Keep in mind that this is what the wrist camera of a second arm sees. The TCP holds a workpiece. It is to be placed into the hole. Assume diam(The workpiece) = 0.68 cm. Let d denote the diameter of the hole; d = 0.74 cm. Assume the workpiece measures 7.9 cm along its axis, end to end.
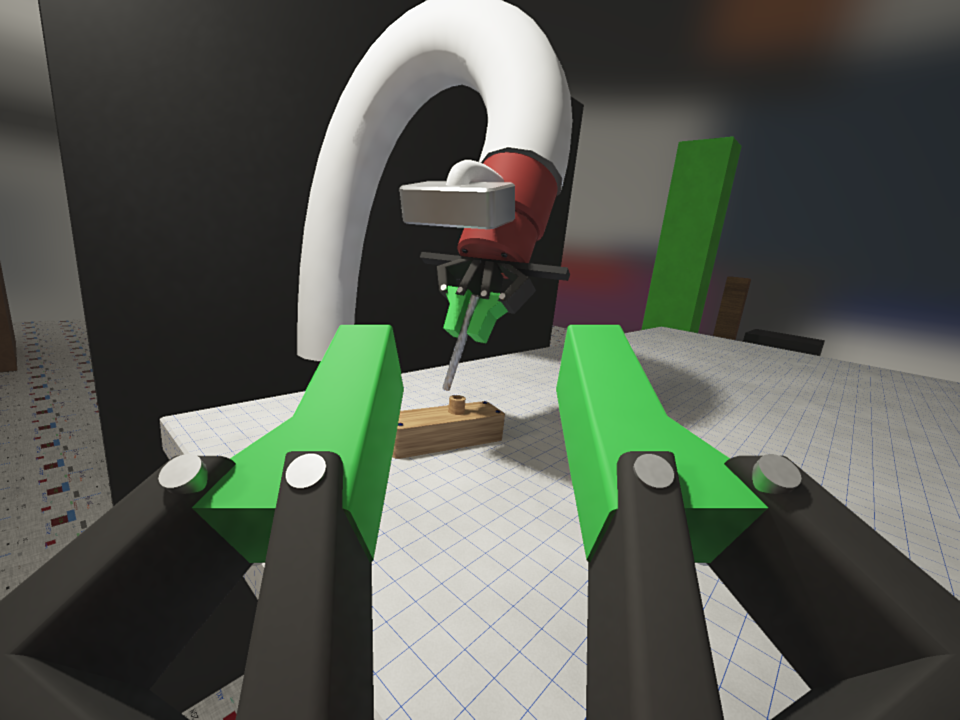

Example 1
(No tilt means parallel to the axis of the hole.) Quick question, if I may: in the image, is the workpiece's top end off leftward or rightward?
It is off 12° rightward.
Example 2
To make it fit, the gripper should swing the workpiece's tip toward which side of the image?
Right
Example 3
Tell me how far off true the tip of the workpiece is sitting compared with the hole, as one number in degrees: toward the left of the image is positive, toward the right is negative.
12°
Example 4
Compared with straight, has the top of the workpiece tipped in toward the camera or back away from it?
It has tipped 5 degrees in toward the camera.
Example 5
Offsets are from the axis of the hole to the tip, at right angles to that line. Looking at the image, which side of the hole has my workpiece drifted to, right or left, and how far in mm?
Left, 10 mm
